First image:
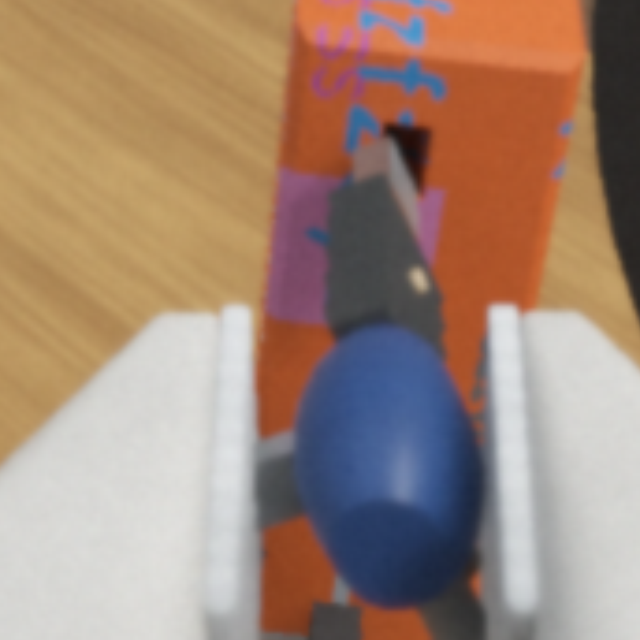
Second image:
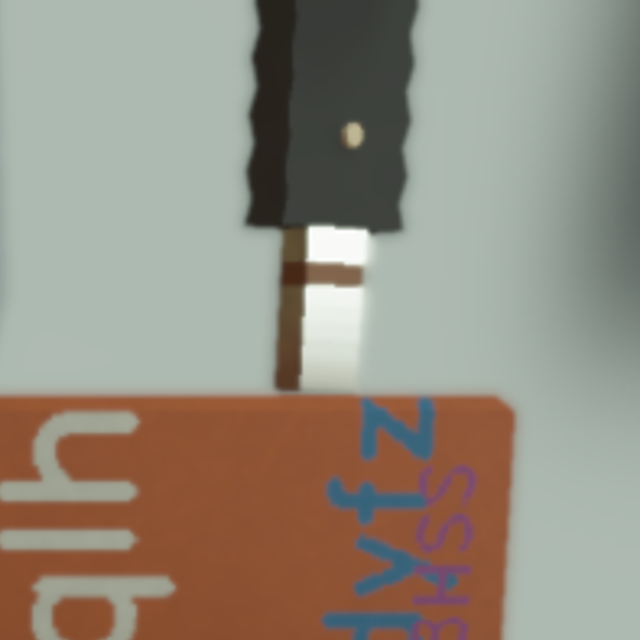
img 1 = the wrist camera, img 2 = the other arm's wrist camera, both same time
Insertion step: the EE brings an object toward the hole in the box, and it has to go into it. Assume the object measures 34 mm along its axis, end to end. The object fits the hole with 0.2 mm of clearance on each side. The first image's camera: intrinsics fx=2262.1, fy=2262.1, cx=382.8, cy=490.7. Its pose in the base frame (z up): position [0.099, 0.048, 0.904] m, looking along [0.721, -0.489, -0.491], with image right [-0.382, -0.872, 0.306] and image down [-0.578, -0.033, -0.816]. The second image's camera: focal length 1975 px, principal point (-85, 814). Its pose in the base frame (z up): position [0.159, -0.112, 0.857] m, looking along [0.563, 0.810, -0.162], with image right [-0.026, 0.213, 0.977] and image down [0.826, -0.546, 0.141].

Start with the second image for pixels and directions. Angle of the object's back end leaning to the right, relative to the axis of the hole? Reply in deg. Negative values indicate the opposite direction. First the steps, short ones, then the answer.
Tip at (314, 392)
10 mm back along its center line: (326, 193)
If it were straight, that would be at (322, 194)
The difference has a component of 3.5 px to the right
At about 19.9 px/mm, that's 3.5 / 19.9 = 0.2 mm
Its back end leans asin(0.2 / 10) = 1° that way, so its tip points to the left
Final answer: 1
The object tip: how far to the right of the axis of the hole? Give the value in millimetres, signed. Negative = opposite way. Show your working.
Tip at (314, 392), hole at (328, 395)
Gap along the axis ≈ 0.2 mm
Pushed straight in, it lands at (314, 396)
Its miss has a component of 14.3 px to the left
Scale that way ≈ 19.57 px/mm
Offset = 14.3 / 19.57 = 0.7 mm
Final answer: -0.7
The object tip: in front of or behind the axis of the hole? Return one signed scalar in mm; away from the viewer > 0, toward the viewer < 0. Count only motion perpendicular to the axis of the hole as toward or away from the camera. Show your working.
The second image: tip at (314, 392), hole at (328, 395)
The first image: tip at (385, 170), hole at (402, 161)
Let g be the gap along the axis, d the offset away from the second image's camera, and s the offset to the right in the second image
s ≈ -0.7 mm
In the second image it looks 0.2 mm out along the axis: 1.0 g - 0.01 d = 0.2
In the first image it looks -1.0 mm across the axis (right is positive): -0.95 d + 0.32 s = -1.0
Solving: g = 0.2 mm, d = 0.8 mm
Final answer: 0.8
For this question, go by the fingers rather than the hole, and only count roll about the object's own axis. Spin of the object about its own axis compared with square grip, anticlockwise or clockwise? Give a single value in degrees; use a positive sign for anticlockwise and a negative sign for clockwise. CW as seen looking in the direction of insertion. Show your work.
Across its tip, its midline runs from (286, 391) to (342, 392)
Square in the fingers, that would run from (279, 391) to (350, 393)
So it's rolled about 23° anticlockwise
Final answer: 23
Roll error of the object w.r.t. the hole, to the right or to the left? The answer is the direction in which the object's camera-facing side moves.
Right
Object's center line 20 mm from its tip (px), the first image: (388, 372)
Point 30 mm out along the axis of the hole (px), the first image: (403, 495)
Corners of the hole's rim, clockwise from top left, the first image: (383, 124), (431, 129), (421, 198), (374, 192)
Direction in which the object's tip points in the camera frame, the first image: [-0.01, -0.59, 0.80]
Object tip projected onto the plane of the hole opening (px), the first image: (385, 168)
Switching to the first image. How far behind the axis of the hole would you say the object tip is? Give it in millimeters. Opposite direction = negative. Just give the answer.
0.4
